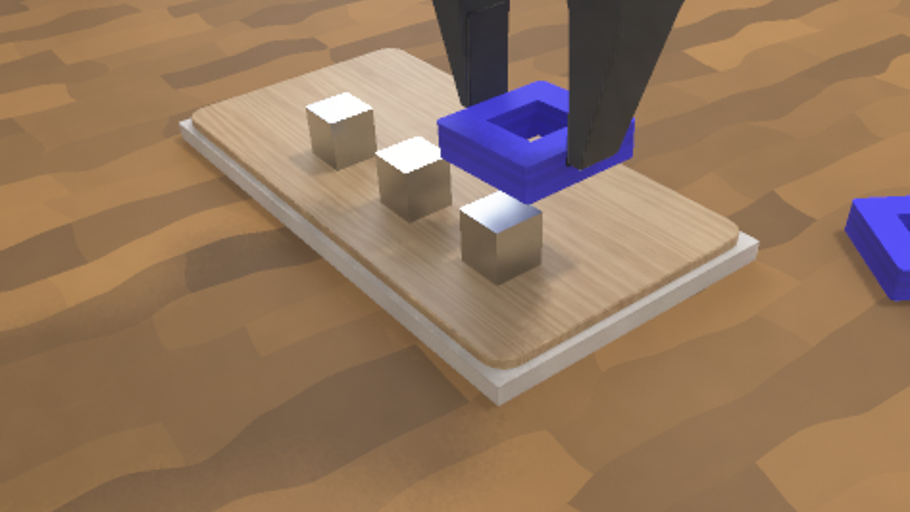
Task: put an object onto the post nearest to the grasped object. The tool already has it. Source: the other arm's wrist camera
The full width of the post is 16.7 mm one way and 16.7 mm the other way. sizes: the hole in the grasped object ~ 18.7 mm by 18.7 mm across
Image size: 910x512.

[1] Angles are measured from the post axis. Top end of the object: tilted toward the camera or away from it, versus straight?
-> Away

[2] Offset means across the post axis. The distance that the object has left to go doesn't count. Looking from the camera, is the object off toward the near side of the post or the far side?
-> Far side

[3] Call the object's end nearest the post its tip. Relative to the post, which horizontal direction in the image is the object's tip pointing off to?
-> Right

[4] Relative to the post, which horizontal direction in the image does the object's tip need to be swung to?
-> Left

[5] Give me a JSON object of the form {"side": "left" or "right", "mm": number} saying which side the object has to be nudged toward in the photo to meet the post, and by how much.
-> {"side": "left", "mm": 9.4}

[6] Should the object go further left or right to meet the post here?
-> left
